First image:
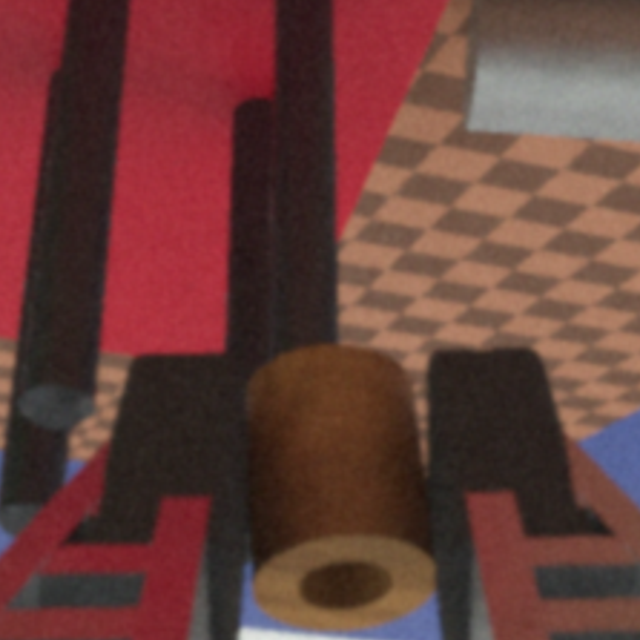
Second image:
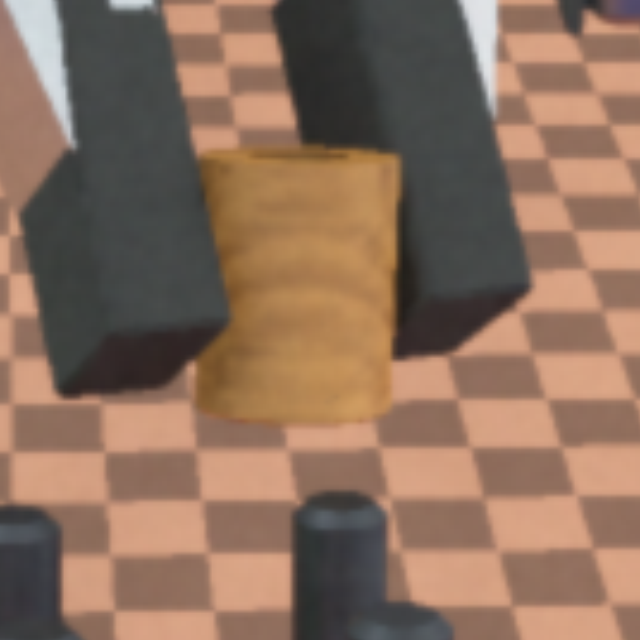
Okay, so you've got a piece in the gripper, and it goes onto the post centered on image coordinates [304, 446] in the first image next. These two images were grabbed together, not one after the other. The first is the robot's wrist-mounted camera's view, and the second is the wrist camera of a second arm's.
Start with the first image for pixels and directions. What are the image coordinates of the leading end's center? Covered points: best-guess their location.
(329, 395)
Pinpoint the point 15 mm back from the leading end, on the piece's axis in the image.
(341, 533)
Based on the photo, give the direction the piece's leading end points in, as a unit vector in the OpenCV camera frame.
[-0.08, -0.76, 0.64]
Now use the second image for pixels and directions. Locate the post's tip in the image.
(340, 500)
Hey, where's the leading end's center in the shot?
(292, 408)
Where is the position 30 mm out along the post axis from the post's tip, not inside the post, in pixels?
(344, 104)
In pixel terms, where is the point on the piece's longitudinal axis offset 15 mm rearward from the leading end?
(296, 221)
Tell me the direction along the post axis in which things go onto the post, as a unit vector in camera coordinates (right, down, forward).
[0.01, 0.94, 0.33]
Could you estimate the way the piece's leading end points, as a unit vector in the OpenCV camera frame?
[-0.02, 0.97, 0.23]
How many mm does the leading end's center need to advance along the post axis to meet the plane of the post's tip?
3.0 mm
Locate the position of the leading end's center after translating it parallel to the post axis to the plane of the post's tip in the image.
(291, 445)
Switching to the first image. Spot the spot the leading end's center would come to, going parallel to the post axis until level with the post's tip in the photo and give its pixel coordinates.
(328, 367)
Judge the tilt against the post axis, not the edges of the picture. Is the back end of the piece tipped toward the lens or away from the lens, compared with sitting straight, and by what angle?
Toward the lens, 5.0°
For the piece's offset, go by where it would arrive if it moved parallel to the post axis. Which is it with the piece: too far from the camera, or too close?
Too close to the camera, 14.8 mm.
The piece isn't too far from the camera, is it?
No, it isn't.
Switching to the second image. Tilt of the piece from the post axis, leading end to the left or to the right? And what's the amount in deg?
1.1 degrees left
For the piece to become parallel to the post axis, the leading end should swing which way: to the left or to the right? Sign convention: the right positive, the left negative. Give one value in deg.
1.1
